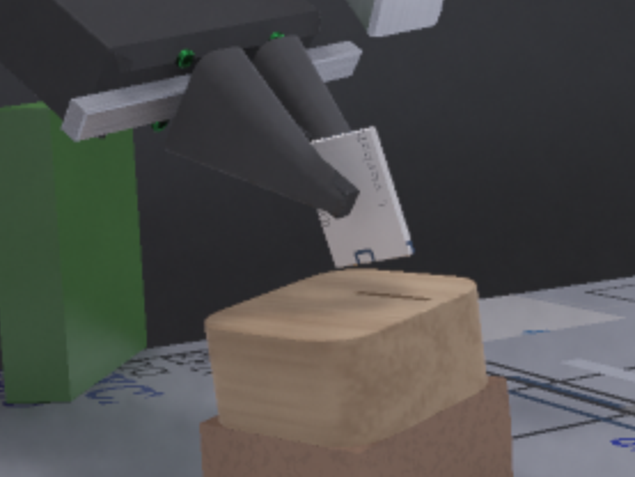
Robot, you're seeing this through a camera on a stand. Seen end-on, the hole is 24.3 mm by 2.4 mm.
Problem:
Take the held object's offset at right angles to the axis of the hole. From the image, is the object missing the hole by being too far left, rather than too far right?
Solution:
Yes
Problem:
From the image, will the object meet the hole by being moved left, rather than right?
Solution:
No
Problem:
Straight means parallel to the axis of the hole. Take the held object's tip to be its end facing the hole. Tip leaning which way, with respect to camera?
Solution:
Toward the camera.
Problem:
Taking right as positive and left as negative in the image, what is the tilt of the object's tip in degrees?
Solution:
10°
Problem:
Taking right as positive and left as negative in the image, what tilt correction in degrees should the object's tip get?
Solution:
-10°
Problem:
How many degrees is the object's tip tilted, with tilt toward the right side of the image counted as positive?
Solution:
10°
